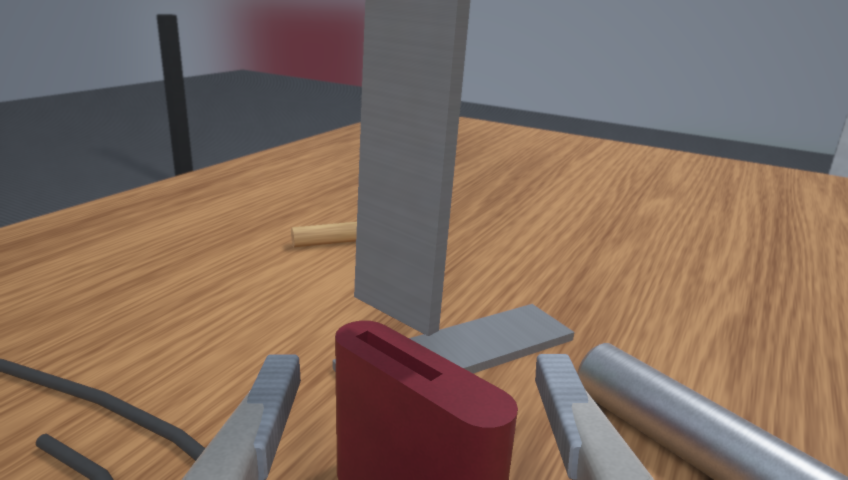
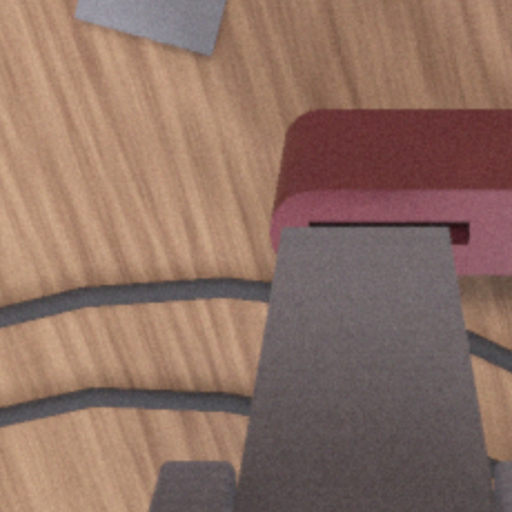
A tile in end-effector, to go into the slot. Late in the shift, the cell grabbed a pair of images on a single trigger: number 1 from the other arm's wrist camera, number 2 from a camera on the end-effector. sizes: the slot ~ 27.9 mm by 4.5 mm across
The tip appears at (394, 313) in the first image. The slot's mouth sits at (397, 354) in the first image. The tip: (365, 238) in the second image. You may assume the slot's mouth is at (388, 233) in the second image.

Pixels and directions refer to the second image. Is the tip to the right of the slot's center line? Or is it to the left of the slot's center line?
Left
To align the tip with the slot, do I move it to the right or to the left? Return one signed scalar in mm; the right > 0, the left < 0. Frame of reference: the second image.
4.0
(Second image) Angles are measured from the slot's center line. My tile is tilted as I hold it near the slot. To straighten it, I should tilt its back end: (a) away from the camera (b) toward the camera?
a
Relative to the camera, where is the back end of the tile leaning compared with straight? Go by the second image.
Toward the camera
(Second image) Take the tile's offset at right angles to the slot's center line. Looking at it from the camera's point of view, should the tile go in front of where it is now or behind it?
behind
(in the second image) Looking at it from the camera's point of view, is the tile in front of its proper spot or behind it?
front
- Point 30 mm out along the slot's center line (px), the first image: (400, 249)
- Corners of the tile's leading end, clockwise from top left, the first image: (354, 297), (365, 293), (438, 331), (428, 336)
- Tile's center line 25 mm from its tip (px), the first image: (400, 224)
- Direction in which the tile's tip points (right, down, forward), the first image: [-0.07, 0.93, 0.36]
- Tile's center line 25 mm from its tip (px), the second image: (365, 294)
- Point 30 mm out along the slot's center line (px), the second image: (392, 306)
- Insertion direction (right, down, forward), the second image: [-0.01, -0.35, 0.94]
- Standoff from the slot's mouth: 9.3 mm
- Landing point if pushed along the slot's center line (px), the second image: (365, 218)
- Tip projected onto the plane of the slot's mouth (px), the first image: (393, 344)
